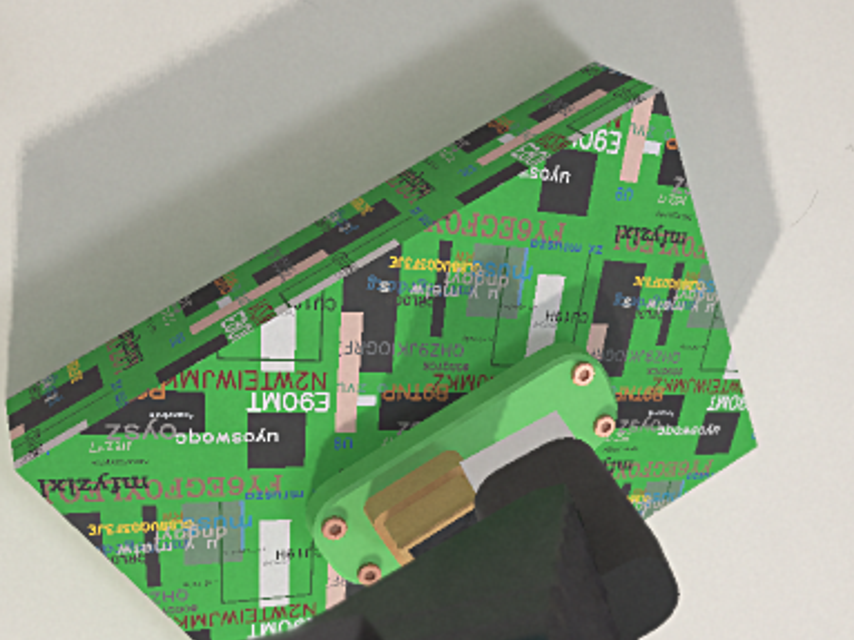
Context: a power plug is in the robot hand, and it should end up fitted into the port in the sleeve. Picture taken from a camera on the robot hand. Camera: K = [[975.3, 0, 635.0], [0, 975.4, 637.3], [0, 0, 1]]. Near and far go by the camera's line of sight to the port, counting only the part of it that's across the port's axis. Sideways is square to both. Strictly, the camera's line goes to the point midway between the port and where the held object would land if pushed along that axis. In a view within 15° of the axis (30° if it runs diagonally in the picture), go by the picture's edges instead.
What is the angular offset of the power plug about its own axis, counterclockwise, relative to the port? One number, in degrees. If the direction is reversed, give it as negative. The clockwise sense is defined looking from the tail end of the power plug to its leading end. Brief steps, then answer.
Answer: Across its leading end, its midline runs from [471, 483] to [565, 432]
Matched to the port, that would run from [471, 483] to [565, 432]
So it's rolled about 0°
So: 0
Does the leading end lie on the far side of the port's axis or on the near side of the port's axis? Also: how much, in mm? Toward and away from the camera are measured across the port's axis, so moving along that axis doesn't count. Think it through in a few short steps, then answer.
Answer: Leading end at [518, 457], port at [453, 543]
Gap along the axis ≈ 39.9 mm
Pushed straight in, it lands at [426, 352]
Its miss has a component of 168.1 px to the near side
Scale that way ≈ 4.6 px/mm
Offset = 168.1 / 4.6 = 36.5 mm
So: near side, 36.5 mm
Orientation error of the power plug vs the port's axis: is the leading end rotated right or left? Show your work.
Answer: Leading end at [518, 457]
30 mm back along its center line: [592, 578]
If it were straight, that would be at [614, 566]
The difference has a component of 24.6 px left
At about 7.9 px/mm, that's 24.6 / 7.9 = 3.1 mm
Its tail end leans asin(3.1 / 30) = 6° that way, so its leading end points right
So: right
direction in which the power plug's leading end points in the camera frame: [-0.39, -0.63, 0.67]
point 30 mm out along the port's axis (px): [512, 628]
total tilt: 6°
